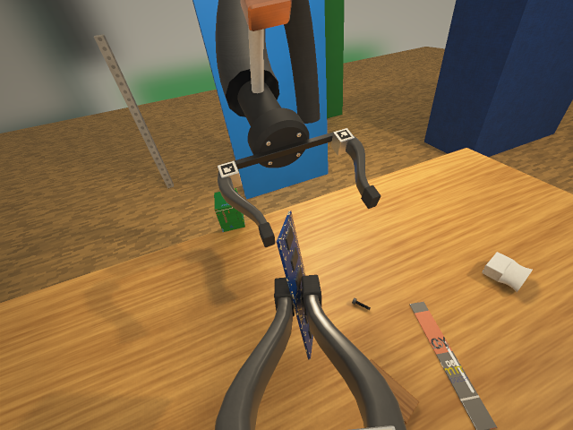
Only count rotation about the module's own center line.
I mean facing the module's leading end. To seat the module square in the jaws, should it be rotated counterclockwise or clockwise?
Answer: Counterclockwise

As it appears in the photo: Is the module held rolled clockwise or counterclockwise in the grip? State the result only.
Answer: Counterclockwise

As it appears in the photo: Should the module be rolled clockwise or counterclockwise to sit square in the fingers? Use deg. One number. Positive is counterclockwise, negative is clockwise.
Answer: -7

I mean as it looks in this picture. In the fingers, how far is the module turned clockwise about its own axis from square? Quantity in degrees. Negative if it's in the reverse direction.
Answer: -7
